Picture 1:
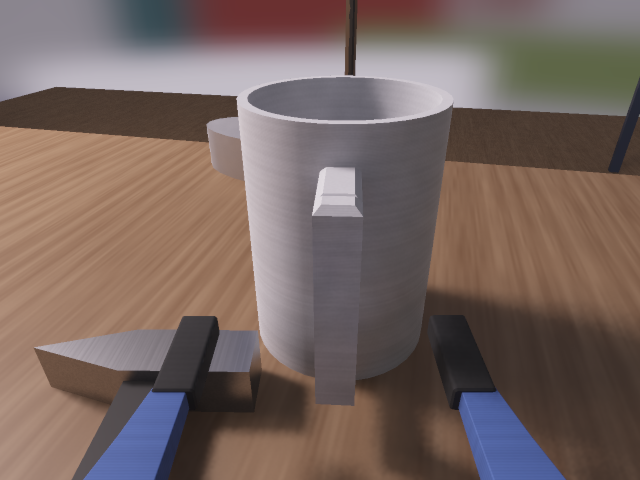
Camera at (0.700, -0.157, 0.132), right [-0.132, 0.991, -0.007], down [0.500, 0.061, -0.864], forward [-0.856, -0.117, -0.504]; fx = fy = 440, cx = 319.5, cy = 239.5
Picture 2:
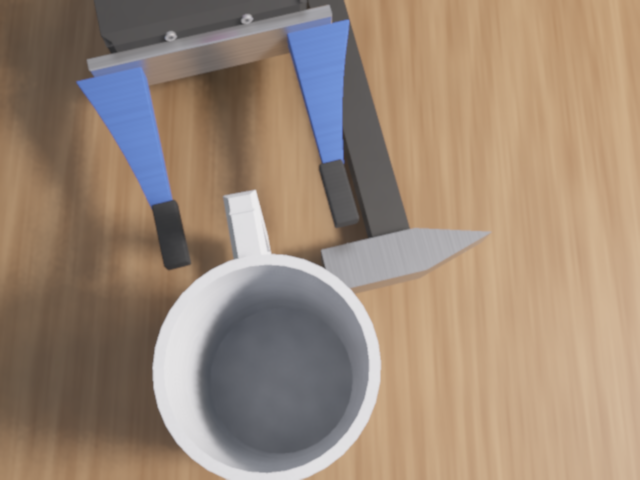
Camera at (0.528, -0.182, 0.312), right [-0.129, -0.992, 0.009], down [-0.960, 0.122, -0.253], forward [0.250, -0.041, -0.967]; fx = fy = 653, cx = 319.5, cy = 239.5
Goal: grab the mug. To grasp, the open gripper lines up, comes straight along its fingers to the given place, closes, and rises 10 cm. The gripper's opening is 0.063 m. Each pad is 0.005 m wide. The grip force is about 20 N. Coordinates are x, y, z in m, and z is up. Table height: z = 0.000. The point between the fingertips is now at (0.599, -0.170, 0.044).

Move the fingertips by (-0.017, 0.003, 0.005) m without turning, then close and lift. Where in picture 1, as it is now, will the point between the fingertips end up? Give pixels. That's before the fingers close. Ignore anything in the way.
(338, 279)

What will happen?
It's held firmly, and lifts cleanly.
